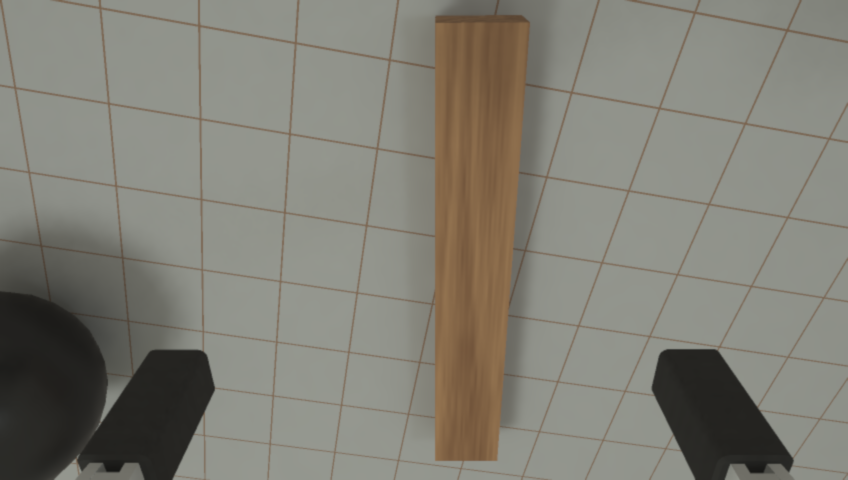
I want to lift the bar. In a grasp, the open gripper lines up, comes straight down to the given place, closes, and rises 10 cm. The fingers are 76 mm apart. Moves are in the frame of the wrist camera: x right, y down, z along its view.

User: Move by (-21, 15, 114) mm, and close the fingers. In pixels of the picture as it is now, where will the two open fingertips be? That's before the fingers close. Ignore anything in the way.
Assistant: (269, 341) and (473, 341)

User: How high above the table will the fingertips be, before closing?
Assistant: 10 mm

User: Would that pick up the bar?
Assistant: No.
